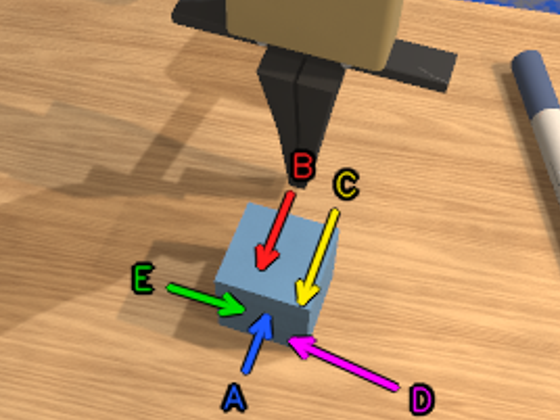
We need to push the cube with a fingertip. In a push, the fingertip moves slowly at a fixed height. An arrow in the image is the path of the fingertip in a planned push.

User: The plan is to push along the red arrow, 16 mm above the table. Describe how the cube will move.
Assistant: It slides, and turns counterclockwise by about 15° (seen from above).
